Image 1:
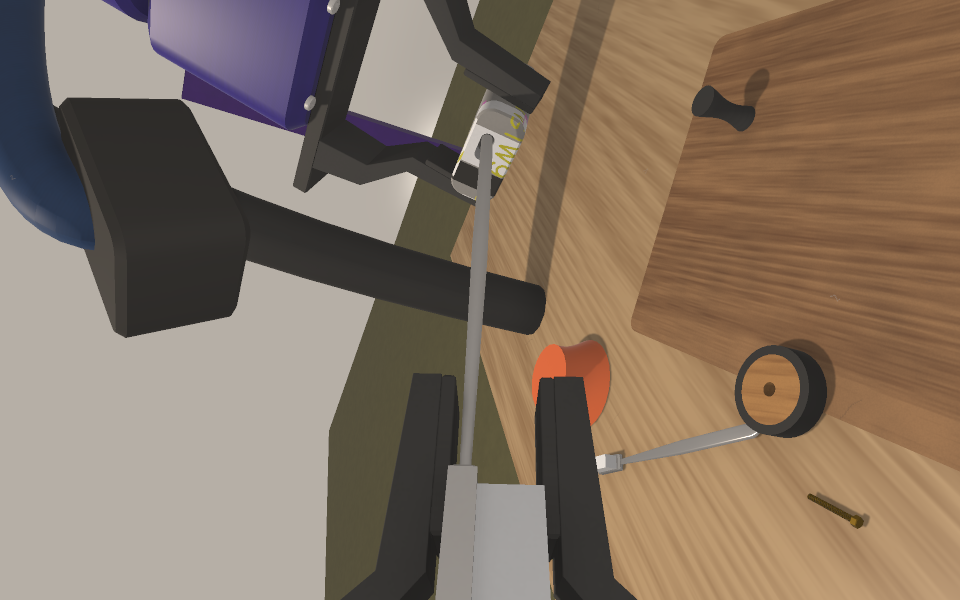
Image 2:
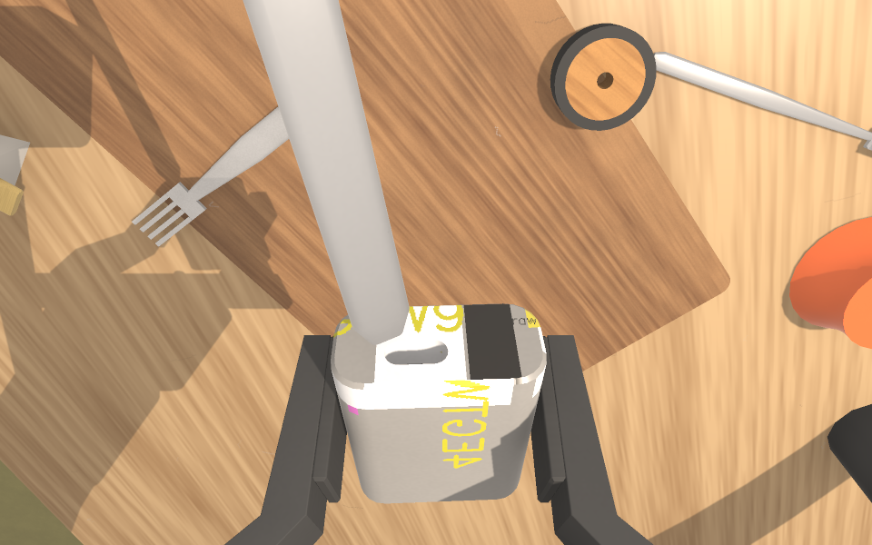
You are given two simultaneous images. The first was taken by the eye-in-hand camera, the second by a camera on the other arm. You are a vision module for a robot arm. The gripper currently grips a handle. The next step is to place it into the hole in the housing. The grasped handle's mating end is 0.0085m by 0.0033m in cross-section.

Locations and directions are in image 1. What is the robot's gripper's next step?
Tilt the handle's back end 6 degrees left and 7 degrees away from the camera, pivoting on its leading end. Turn it 22 degrees clockwise, as seen from its back end. Move the handle 4 mm away from the camera. Then guide it straight in.

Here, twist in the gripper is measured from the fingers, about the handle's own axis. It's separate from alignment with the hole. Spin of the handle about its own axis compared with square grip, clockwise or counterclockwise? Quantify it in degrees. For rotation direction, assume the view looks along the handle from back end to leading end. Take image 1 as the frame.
0 degrees
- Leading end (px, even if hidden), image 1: x=487, y=142
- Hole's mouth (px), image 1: x=484, y=147
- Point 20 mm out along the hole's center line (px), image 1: x=473, y=180
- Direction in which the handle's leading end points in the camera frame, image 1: [0.03, -0.61, 0.79]
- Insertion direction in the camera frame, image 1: [0.16, -0.66, 0.73]
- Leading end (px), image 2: x=386, y=335
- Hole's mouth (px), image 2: x=416, y=352
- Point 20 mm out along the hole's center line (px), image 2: x=410, y=256
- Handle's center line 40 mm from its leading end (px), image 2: x=308, y=58
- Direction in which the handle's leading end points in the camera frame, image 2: [0.13, 0.76, 0.64]
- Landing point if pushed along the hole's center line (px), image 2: x=388, y=353
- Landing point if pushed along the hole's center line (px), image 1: x=489, y=136

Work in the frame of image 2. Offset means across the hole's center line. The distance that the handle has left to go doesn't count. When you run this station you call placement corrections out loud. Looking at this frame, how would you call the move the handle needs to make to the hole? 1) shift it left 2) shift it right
2

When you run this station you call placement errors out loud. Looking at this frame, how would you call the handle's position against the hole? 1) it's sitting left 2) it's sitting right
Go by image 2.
1
